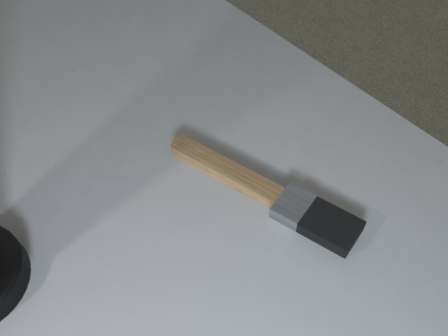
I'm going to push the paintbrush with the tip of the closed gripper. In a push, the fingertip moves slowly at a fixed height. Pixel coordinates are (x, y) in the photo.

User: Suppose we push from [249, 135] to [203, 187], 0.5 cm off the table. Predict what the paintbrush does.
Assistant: It slides, and turns counterclockwise by about 25° (seen from above).
